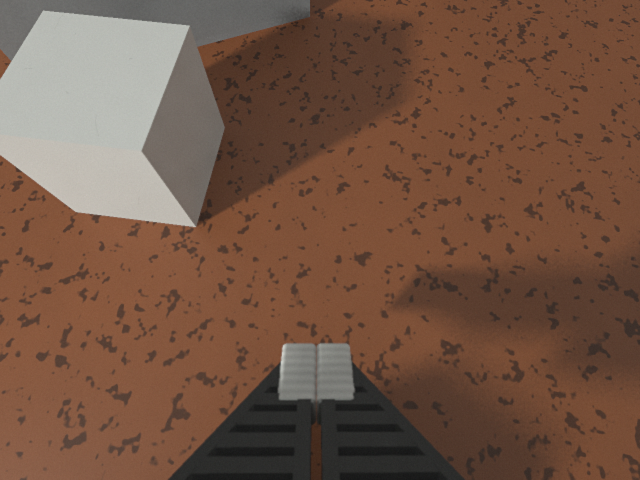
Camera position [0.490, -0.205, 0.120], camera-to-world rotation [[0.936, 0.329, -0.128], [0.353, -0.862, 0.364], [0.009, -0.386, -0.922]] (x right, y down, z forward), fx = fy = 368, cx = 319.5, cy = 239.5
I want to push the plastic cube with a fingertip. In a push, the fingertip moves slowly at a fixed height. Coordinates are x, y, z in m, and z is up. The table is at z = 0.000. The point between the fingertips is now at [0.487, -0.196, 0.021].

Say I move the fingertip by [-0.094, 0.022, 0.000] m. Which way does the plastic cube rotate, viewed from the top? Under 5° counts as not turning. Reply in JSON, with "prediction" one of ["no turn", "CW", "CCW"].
{"prediction": "CW"}

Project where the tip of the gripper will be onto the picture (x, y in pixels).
[60, 176]

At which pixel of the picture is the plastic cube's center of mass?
[126, 128]

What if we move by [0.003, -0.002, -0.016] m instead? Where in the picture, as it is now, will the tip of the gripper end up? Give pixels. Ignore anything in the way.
[322, 372]

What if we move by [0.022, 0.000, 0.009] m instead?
[407, 387]

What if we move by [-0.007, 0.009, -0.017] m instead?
[305, 325]
